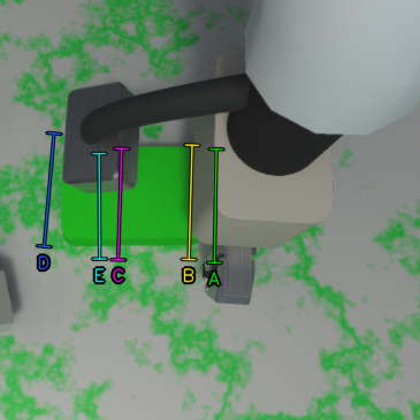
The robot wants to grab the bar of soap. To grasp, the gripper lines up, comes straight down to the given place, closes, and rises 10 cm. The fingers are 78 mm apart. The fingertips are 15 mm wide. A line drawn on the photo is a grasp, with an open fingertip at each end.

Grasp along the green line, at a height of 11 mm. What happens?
A finger catches its edge, and pushes it aside.
